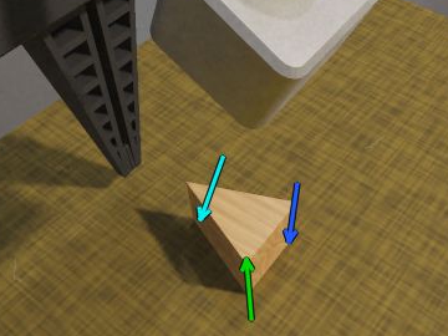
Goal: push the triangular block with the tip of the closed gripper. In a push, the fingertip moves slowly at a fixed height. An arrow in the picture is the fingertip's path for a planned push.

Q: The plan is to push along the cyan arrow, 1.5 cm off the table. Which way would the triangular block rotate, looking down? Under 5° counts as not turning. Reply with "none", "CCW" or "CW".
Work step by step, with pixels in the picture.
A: The push goes from (223, 157) to (200, 219).
In the picture, it goes mostly down.
The center of mass is at (243, 232).
The push's line passes left of the center of mass.
Pushing down, left of the center of mass, turns it counterclockwise.
Answer: CCW
